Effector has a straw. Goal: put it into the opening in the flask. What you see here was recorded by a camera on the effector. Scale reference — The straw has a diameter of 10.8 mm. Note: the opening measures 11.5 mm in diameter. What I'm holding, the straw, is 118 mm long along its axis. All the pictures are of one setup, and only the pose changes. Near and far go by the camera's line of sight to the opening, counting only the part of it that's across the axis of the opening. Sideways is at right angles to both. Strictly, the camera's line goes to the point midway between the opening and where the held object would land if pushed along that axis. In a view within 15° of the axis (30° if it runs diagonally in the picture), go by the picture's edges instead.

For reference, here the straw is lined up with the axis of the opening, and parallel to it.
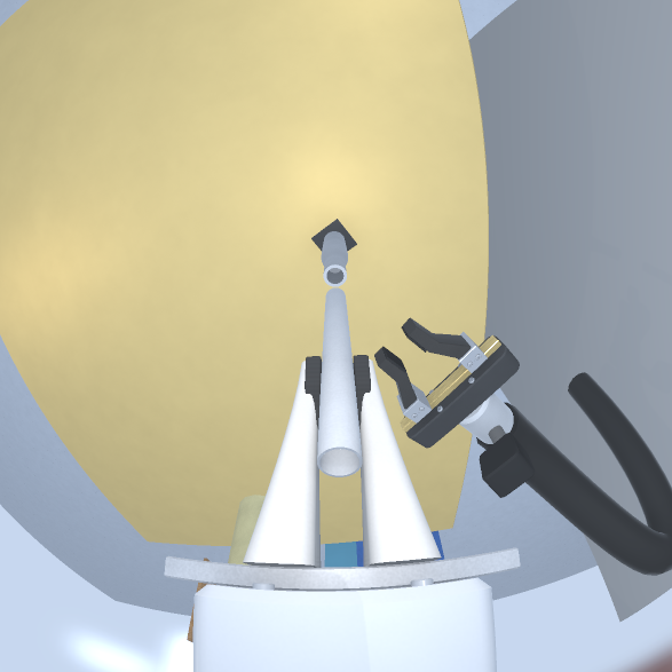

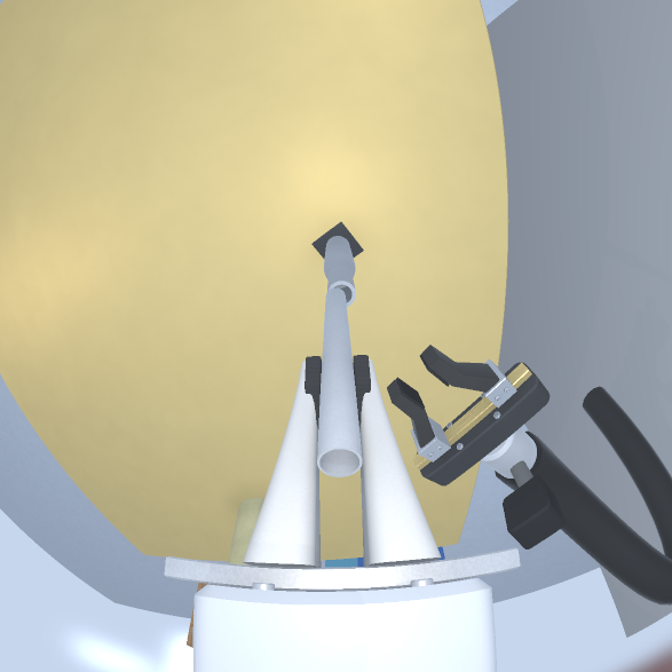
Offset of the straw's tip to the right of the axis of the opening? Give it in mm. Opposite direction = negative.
-3.3
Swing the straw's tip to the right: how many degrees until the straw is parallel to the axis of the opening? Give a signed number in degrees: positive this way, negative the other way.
0

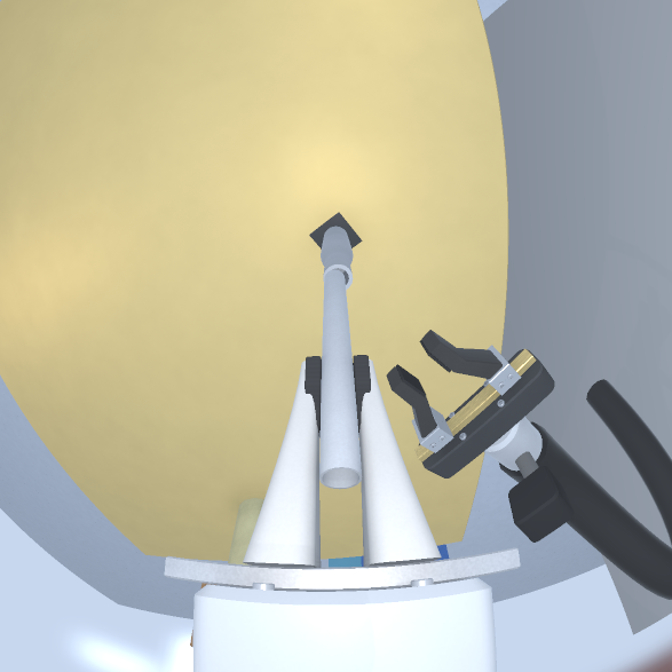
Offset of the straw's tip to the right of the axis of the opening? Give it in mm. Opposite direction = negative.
-1.8
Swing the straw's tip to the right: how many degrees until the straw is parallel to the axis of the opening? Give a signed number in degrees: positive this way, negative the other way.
0

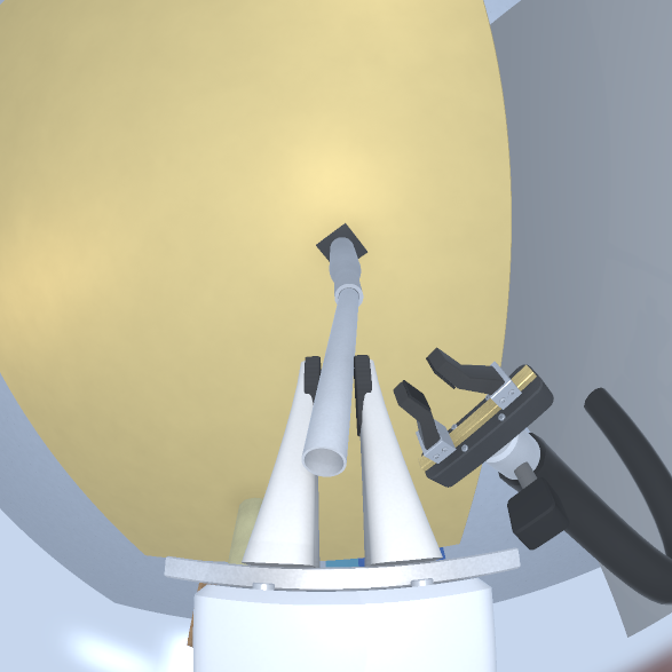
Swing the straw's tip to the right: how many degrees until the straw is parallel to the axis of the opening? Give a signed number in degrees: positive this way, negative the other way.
-5

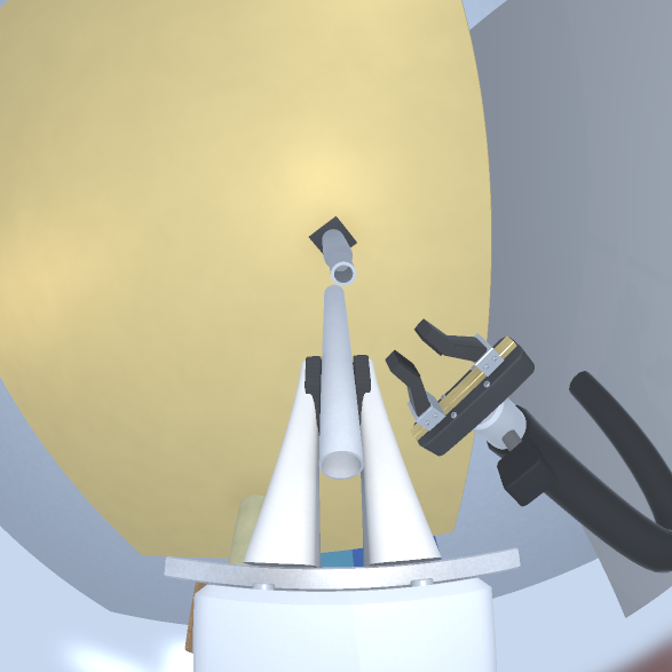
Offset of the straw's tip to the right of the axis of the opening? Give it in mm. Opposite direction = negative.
-7.7
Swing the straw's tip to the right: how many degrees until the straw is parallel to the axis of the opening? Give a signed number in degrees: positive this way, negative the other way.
-2

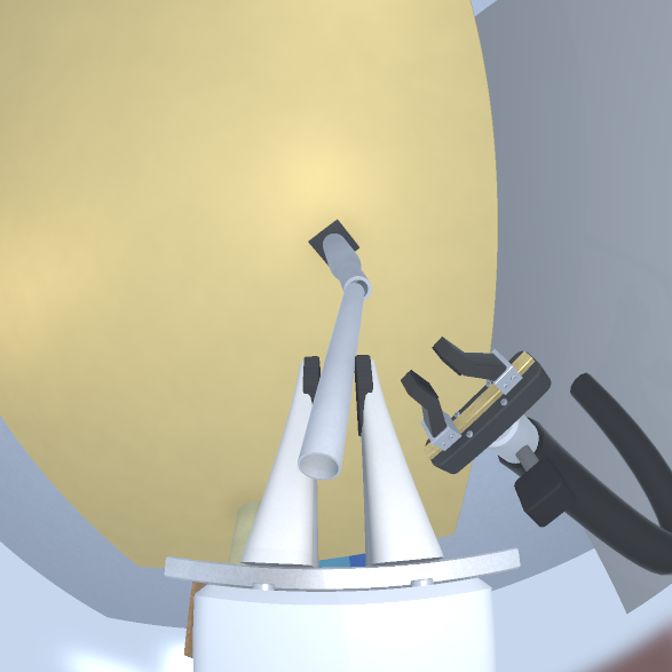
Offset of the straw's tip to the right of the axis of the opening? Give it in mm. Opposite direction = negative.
-2.3
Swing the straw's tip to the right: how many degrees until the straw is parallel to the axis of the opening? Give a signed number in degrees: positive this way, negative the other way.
-12

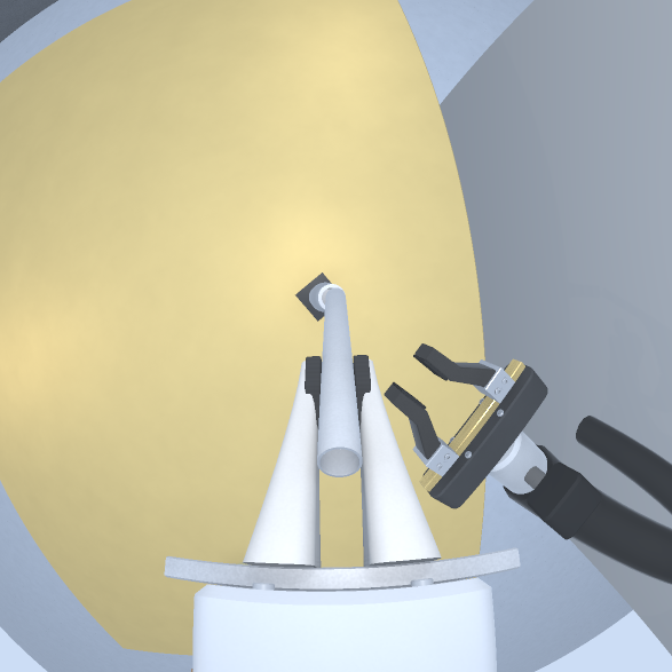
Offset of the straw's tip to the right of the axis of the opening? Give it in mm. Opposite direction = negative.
1.4
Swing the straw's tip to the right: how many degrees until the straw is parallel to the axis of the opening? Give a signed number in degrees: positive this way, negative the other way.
-5

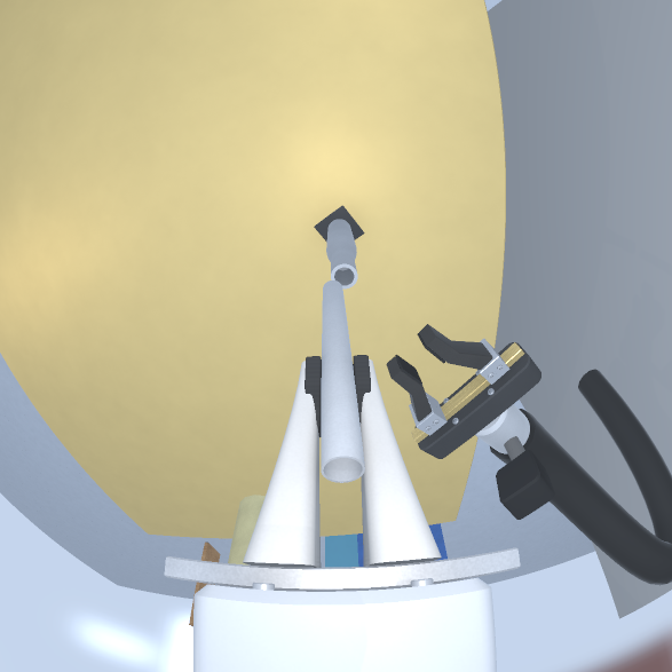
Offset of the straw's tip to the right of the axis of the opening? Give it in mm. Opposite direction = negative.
-6.8
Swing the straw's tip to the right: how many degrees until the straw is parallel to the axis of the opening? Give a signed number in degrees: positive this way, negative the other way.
1
